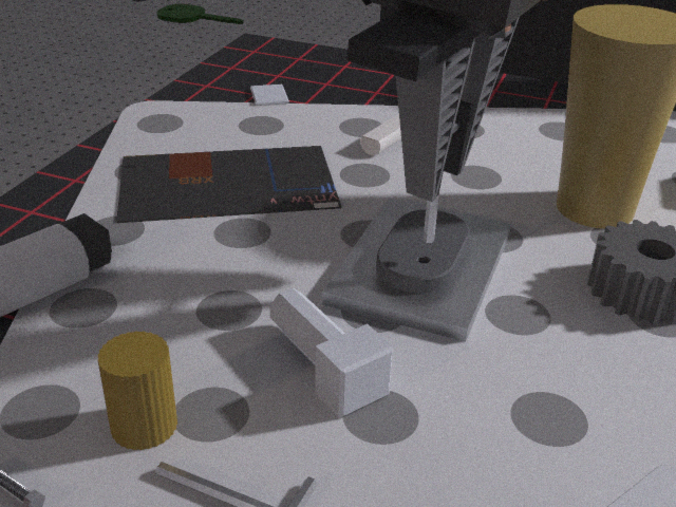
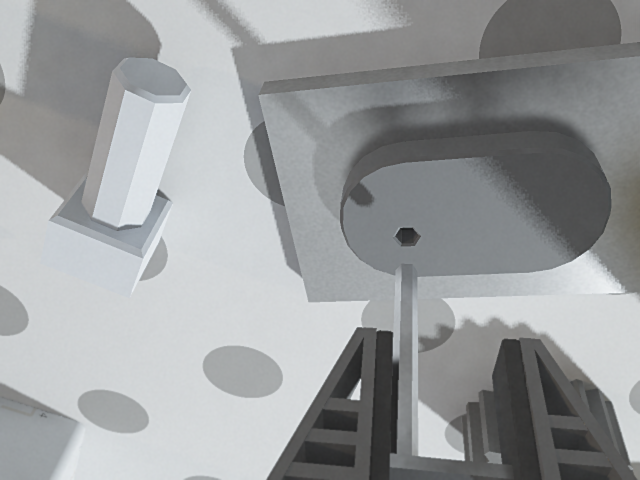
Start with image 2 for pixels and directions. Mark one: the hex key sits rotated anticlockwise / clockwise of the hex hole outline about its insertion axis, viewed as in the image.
clockwise
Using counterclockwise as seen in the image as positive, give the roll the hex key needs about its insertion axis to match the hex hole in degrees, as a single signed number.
8.0
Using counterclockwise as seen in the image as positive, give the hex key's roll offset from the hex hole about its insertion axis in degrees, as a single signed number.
-8.0
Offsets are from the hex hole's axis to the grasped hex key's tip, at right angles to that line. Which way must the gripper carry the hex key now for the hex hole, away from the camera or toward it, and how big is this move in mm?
Toward the camera, 1 mm.
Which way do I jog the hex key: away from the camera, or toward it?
toward
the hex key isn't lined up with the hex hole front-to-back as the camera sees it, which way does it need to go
forward, toward the camera
